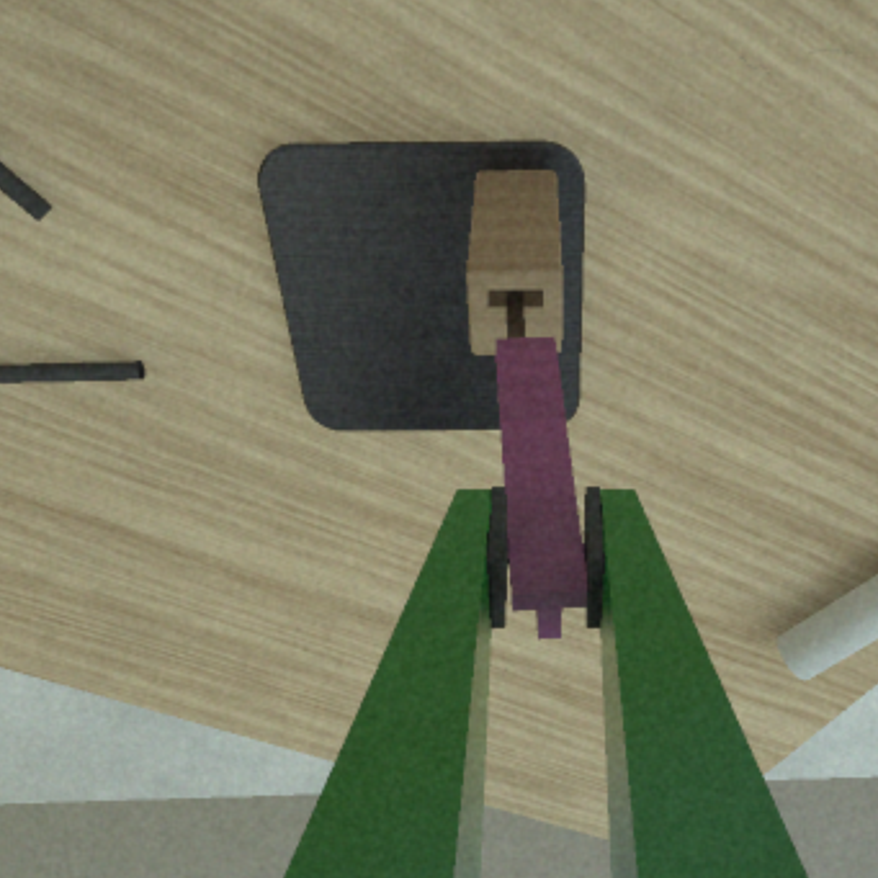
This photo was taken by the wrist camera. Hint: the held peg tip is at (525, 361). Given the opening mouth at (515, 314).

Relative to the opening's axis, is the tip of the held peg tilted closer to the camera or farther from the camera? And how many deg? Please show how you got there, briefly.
If it were straight, the held peg would be seen about 32° from end-on
It's seen about 38° from end-on
Its rear end leans 38 - 32 = 6° farther from the camera, so its tip points closer to the camera
So: 6° closer

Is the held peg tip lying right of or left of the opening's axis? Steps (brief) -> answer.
Tip at (525, 361), opening at (515, 314)
Gap along the axis ≈ 17.2 mm
Pushed straight in, it lands at (525, 310)
Its miss has a component of 10.1 px right
Scale that way ≈ 5.5 px/mm
Offset = 10.1 / 5.5 = 1.8 mm
So: Right

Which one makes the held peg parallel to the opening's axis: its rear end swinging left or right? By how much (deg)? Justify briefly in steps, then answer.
Tip at (525, 361)
50 mm back along its center line: (547, 593)
If it were straight, that would be at (525, 570)
The difference has a component of 23.4 px right
At about 7.58 px/mm, that's 23.4 / 7.58 = 3.1 mm
Its rear end leans asin(3.1 / 50) = 4° that way, so its tip points left
So: 4° left

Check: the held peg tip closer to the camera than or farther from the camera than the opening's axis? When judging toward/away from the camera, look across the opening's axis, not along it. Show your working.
Tip at (525, 361), opening at (515, 314)
Gap along the axis ≈ 17.2 mm
Pushed straight in, it lands at (525, 310)
Its miss has a component of 4.6 px closer to the camera
Scale that way ≈ 4.94 px/mm
Offset = 4.6 / 4.94 = 0.9 mm
So: Closer
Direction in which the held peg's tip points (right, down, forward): [-0.07, -0.75, 0.66]
